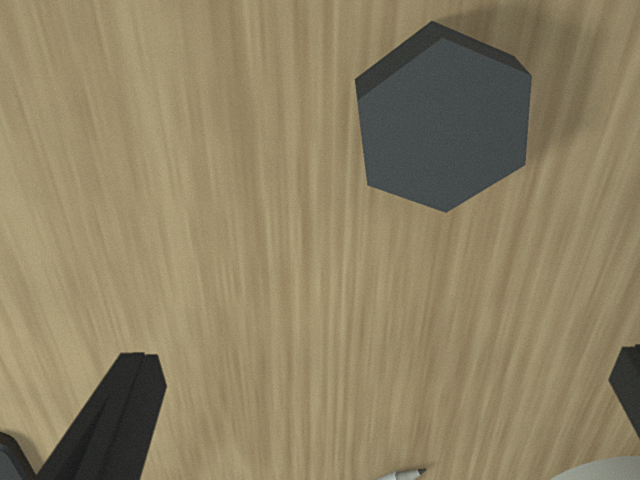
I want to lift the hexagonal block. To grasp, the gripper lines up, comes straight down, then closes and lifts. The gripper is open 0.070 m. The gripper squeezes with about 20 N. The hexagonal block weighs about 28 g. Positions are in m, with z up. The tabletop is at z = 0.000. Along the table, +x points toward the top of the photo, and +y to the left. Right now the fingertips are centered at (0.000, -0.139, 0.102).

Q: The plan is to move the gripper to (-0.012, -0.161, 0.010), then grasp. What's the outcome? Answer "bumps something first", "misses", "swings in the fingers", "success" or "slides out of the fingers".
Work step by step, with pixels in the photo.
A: Open fingertips: (312, 164) and (543, 159)
Their height above the table: 0.010 m
Way in: clear.
The fingers overlap it by 0.007 m from their tips.
Width at the pads: 0.046 m
Once gripped, the pads press on it head-on.
Weight: about 28 g
Center of mass: (439, 121), 0.012 m horizontally from the middle of where it's gripped
The pads can hold that.
Answer: success
